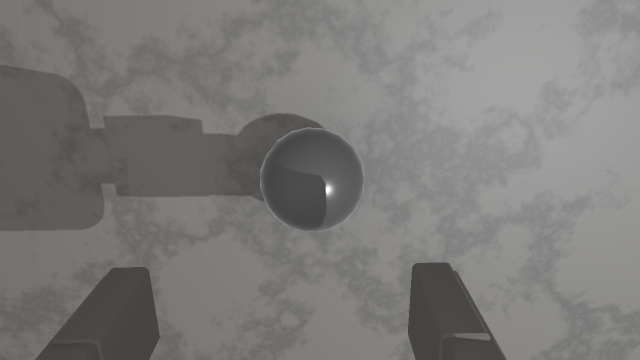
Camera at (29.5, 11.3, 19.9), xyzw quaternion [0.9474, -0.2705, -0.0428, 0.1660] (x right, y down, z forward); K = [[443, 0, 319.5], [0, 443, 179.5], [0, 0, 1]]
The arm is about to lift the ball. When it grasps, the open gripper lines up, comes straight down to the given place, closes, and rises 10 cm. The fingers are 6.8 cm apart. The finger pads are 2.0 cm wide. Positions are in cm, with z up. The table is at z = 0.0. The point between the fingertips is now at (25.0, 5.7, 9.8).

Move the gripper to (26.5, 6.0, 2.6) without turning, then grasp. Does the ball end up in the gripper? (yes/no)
yes
